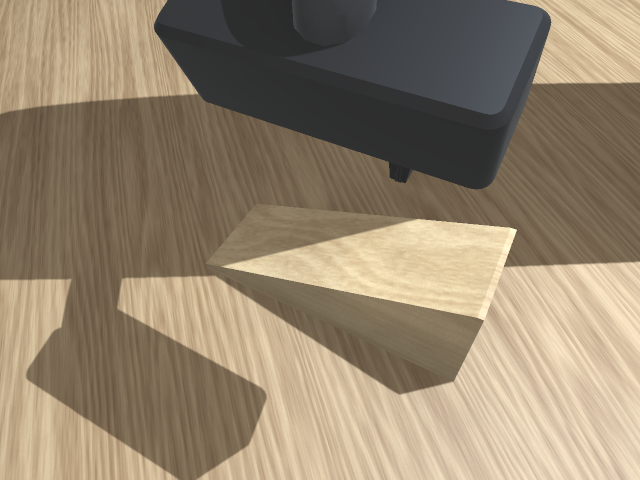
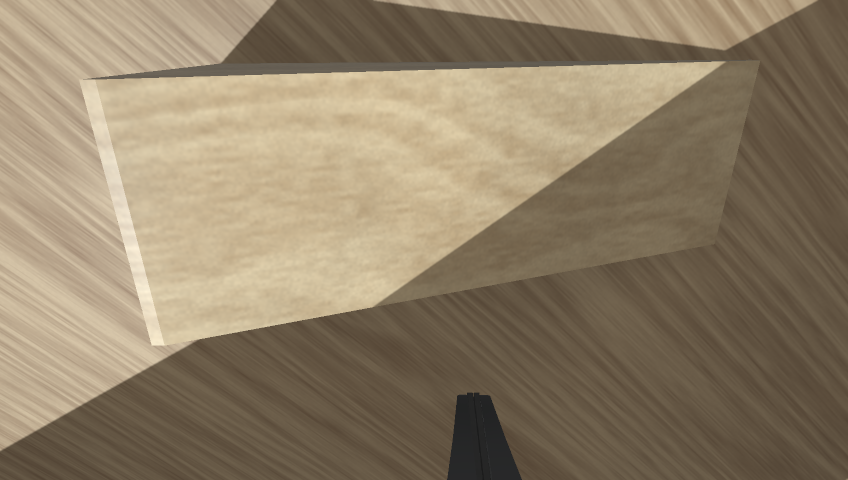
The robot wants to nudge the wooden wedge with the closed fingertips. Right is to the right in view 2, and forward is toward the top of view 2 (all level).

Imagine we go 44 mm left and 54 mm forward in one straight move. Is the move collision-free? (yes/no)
no
